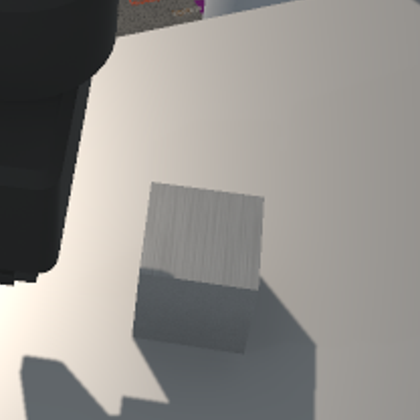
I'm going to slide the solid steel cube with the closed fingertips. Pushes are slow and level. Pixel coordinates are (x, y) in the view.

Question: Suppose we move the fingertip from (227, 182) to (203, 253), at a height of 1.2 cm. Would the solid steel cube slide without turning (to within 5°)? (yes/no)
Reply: yes
